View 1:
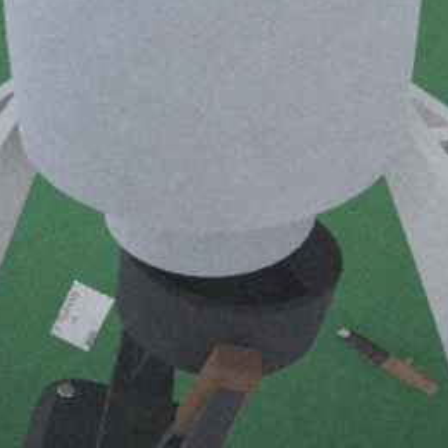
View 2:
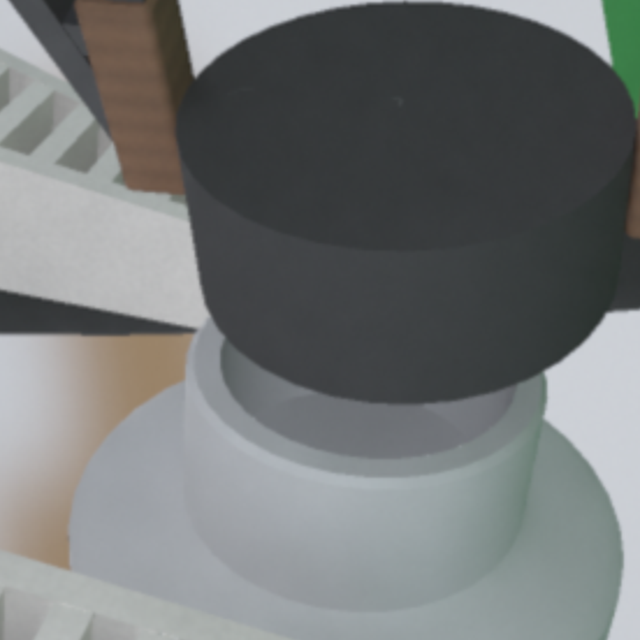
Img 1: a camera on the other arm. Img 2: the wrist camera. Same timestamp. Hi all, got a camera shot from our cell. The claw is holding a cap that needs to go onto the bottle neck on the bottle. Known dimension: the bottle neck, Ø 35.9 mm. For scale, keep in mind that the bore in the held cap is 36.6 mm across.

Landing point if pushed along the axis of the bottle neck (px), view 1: [237, 199]
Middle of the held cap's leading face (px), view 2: [409, 256]
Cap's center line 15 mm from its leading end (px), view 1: [220, 296]
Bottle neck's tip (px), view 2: [370, 361]
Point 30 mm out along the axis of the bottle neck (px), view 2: [401, 81]
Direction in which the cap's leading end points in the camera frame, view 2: [0.00, 0.77, 0.64]
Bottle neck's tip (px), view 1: [209, 207]
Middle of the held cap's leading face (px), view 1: [235, 239]
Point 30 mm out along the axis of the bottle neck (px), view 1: [208, 315]
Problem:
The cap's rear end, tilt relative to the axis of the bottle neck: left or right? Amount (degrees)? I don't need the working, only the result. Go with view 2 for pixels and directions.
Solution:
Left, 7°
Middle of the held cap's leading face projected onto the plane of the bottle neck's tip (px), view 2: [399, 338]
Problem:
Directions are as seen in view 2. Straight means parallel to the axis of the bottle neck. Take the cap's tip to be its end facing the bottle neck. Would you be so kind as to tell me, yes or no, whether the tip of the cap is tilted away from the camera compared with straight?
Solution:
Yes
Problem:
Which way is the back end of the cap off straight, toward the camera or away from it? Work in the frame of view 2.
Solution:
Toward the camera, by 8°.
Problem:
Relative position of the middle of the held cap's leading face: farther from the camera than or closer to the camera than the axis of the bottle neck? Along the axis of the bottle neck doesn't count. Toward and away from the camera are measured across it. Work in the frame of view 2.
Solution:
Farther
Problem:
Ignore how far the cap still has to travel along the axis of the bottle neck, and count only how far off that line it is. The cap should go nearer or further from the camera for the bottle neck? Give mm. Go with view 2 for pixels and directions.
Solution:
Nearer, 4.5 mm.
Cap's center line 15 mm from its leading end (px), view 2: [406, 127]
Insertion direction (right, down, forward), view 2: [-0.12, 0.85, 0.52]
